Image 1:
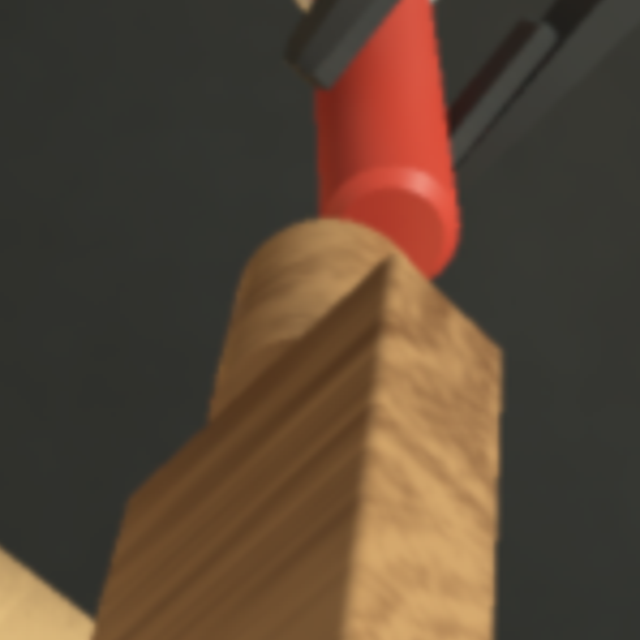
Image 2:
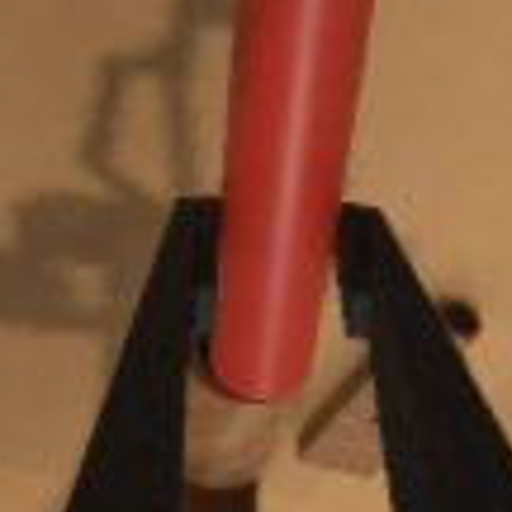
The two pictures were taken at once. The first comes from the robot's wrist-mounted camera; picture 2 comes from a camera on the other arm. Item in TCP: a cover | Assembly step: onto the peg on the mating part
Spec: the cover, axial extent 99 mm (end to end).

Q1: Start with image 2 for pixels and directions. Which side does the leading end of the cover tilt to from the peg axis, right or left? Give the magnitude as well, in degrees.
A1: Right, 7.2°
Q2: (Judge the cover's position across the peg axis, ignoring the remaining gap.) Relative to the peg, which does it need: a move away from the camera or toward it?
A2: toward
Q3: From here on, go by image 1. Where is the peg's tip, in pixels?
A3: (390, 237)
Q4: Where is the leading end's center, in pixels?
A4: (330, 308)
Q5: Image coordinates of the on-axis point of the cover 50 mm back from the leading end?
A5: (284, 589)
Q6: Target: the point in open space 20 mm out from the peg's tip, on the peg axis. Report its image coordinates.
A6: (400, 349)
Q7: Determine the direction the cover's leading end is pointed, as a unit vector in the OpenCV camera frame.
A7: [0.09, -0.60, 0.79]
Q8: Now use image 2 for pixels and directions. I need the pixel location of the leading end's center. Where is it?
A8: (245, 349)
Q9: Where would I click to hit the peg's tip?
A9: (260, 363)
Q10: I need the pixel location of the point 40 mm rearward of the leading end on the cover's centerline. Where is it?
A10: (199, 486)
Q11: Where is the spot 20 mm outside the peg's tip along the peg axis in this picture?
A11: (251, 442)
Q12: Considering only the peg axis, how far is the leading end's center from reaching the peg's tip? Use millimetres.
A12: 6 mm
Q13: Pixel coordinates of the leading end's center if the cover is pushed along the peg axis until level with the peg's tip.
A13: (248, 321)
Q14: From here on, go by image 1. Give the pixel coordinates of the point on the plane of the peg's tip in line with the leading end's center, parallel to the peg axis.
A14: (328, 273)
